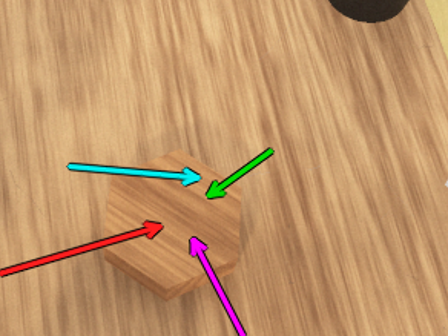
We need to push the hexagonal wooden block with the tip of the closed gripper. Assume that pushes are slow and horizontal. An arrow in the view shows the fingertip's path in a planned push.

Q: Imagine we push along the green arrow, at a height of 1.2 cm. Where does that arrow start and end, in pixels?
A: From (270, 151) to (209, 195)

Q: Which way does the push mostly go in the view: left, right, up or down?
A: left

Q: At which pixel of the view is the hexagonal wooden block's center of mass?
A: (172, 224)

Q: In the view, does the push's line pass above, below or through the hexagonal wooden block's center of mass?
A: Through it

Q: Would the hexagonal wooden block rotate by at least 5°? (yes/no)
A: no
